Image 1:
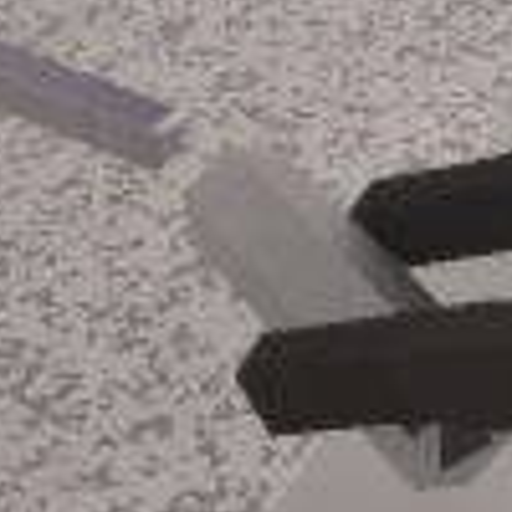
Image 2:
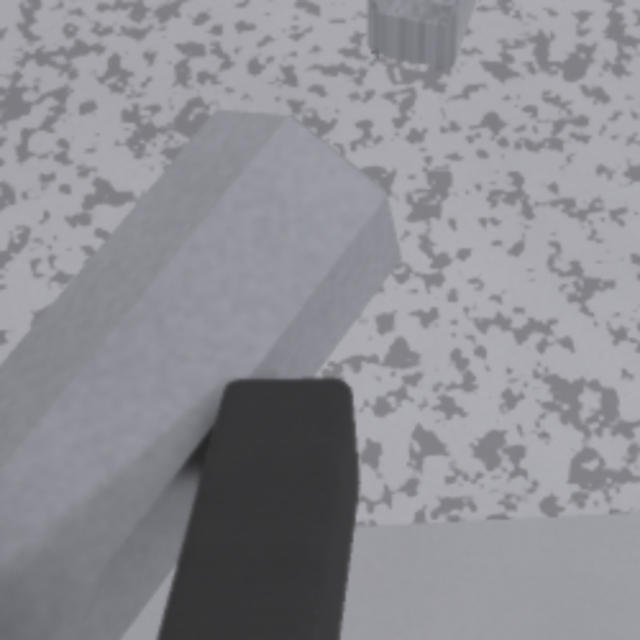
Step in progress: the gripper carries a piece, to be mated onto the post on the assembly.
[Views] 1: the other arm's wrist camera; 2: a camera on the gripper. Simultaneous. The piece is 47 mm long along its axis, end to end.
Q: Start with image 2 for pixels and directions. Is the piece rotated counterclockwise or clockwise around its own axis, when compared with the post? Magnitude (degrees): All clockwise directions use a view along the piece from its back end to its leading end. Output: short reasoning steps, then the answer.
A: Across its leading end, its midline runs from [231, 140] to [397, 223]
Matched to the post, that would run from [230, 135] to [398, 228]
So it's rolled about 5° counterclockwise
Final answer: counterclockwise, 5°
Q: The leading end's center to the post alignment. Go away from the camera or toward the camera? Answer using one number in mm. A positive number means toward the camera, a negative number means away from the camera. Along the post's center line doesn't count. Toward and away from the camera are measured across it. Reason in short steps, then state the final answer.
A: Image 2: leading end at [312, 181], post at [407, 40]
Image 1: leading end at [233, 192], post at [172, 143]
Let g be the gap along the axis, d the offset away from image 2's camera, and s the offset to the right in image 2
s ≈ -2.6 mm
In image 2 it looks 10.7 mm out along the axis: 0.76 g + 0.65 d + 0.01 s = 10.7
In image 1 it looks 2.8 mm across the axis (down is positive): 0.89 d - 0.46 s = 2.8
Solving: g = 12.6 mm, d = 1.8 mm
Final answer: 1.8
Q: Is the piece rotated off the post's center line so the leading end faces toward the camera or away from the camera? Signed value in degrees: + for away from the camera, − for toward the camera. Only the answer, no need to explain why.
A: -11
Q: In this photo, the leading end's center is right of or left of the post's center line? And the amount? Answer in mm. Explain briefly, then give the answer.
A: Leading end at [312, 181], post at [407, 40]
Gap along the axis ≈ 12.6 mm
Pushed straight on, it lands at [366, 42]
Its miss has a component of 38.1 px left
Scale that way ≈ 14.54 px/mm
Offset = 38.1 / 14.54 = 2.6 mm
Final answer: left, 2.6 mm
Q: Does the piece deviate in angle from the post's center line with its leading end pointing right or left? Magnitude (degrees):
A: right, 16°
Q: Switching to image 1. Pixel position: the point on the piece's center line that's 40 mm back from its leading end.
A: [429, 396]
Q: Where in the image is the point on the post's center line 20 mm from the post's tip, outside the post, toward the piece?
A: [297, 192]
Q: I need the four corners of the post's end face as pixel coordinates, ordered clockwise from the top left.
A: [155, 134], [185, 115], [189, 151], [160, 170]
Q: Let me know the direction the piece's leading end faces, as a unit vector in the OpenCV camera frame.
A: [-0.57, -0.49, 0.66]
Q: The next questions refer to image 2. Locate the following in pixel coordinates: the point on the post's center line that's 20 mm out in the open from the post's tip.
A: [323, 272]
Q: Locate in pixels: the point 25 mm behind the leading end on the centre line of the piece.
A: [67, 491]
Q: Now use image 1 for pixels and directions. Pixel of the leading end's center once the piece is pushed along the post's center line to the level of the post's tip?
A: [156, 161]
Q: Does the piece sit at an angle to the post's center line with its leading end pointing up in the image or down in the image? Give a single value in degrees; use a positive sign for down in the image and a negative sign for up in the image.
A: -17
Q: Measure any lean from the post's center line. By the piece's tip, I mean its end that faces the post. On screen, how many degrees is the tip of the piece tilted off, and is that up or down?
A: 17°, up
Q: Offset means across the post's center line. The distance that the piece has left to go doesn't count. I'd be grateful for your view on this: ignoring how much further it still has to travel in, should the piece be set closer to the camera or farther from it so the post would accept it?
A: farther
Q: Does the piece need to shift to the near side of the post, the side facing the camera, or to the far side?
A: far
